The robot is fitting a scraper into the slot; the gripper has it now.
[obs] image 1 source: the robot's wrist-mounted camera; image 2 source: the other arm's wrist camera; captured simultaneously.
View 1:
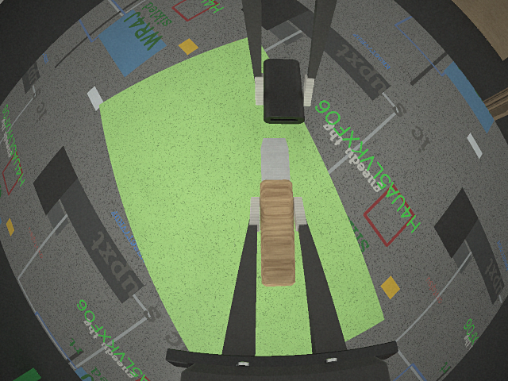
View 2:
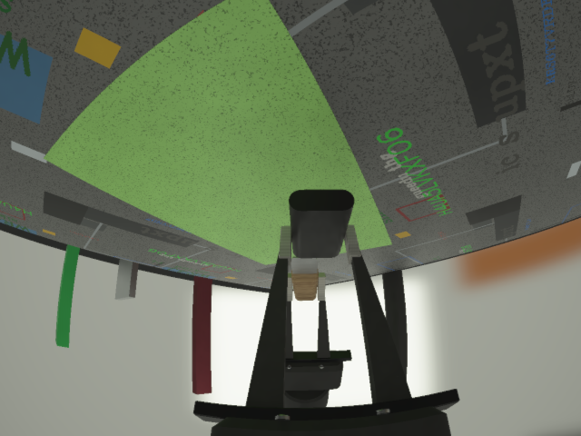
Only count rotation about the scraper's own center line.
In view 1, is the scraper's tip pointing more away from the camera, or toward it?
Away
